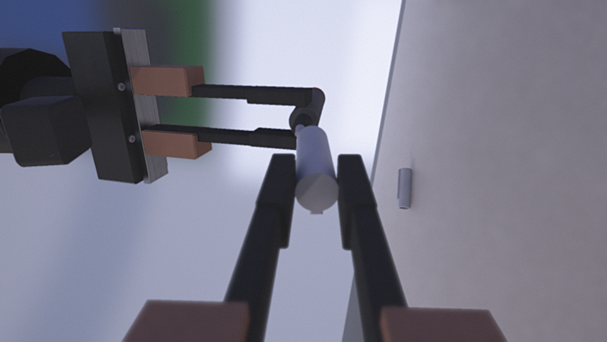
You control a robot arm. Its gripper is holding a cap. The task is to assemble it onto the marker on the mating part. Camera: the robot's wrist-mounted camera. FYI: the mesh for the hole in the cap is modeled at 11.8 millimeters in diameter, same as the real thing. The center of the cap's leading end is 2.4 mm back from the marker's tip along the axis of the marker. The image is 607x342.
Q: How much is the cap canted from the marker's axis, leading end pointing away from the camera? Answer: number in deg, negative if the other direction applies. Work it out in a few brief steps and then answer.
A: Leading end at (312, 140)
50 mm back along its center line: (316, 188)
If it were straight, that would be at (300, 179)
The difference has a component of 3.0 px farther from the camera
At about 2.53 px/mm, that's 3.0 / 2.53 = 1.2 mm
Its rear end leans asin(1.2 / 50) = 1° that way, so its leading end points closer to the camera
=> -1

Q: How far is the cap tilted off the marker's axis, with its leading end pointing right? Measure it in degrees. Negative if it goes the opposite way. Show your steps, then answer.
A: Leading end at (312, 140)
50 mm back along its center line: (316, 188)
If it were straight, that would be at (300, 179)
The difference has a component of 18.1 px right
At about 2.77 px/mm, that's 18.1 / 2.77 = 6.5 mm
Its rear end leans asin(6.5 / 50) = 7° that way, so its leading end points left
=> -7

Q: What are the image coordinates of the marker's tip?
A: (297, 134)

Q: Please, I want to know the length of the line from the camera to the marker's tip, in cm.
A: 16.6 cm

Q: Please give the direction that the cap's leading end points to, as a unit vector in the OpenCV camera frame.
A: [-0.01, -0.43, 0.90]

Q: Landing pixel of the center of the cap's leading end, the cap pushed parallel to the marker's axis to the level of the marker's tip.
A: (312, 139)

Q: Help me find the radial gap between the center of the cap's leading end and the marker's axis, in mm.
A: 7.8 mm
